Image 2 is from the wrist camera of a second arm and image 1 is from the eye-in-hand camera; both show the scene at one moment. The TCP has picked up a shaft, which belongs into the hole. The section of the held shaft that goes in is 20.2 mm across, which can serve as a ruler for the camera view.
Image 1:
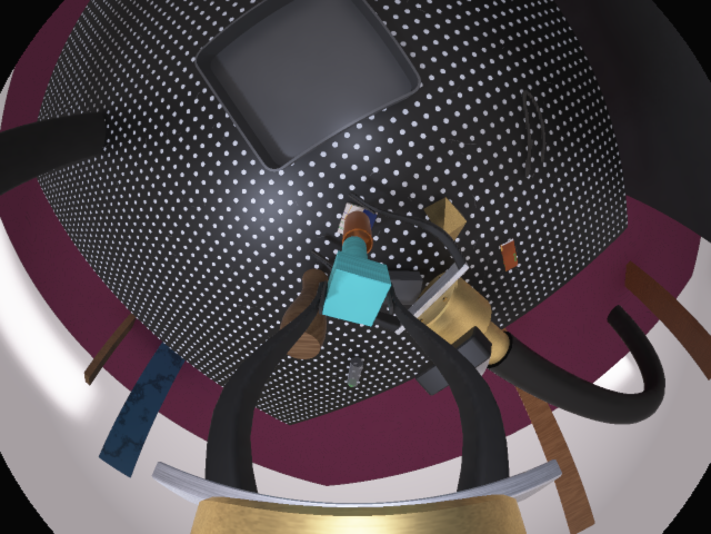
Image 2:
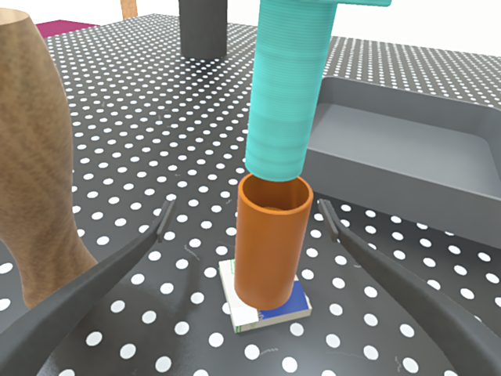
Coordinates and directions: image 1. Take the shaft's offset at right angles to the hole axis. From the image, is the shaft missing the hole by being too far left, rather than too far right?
Yes
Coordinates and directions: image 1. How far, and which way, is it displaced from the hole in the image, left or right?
2.8 mm left
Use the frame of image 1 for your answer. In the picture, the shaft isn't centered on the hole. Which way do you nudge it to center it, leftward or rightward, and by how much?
Rightward, 2.8 mm
